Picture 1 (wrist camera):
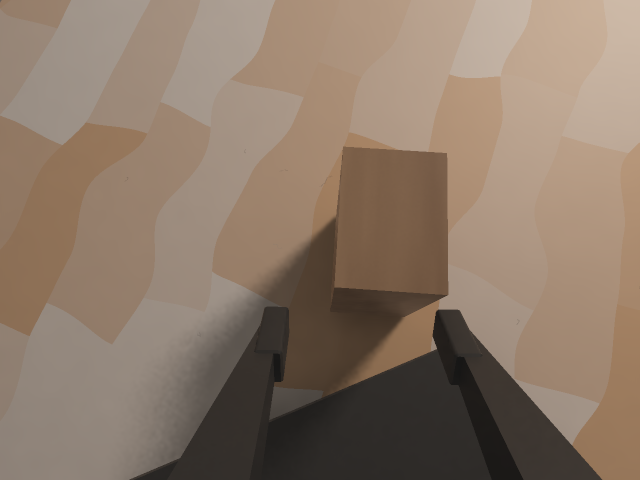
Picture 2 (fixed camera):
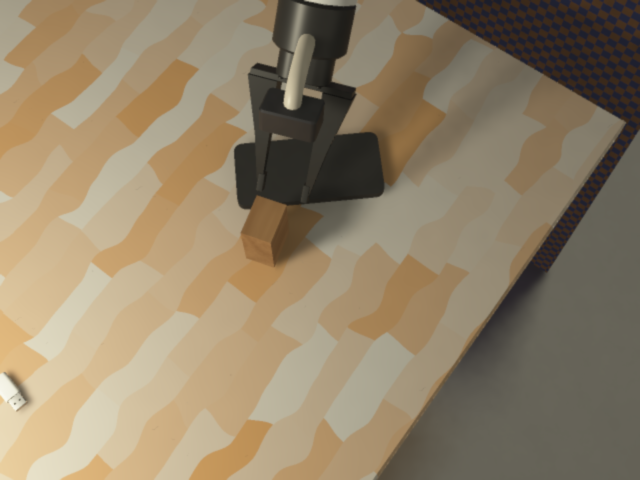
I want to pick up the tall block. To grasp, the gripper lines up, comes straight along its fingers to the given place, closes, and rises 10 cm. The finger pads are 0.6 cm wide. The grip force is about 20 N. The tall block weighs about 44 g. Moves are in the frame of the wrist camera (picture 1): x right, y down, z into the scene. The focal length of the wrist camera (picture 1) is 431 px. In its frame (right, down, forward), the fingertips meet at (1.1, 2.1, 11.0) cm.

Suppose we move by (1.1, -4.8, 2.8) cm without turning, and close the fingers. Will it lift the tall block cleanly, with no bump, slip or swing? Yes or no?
Yes

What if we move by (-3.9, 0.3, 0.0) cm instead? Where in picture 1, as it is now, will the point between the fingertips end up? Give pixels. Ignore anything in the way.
(210, 334)
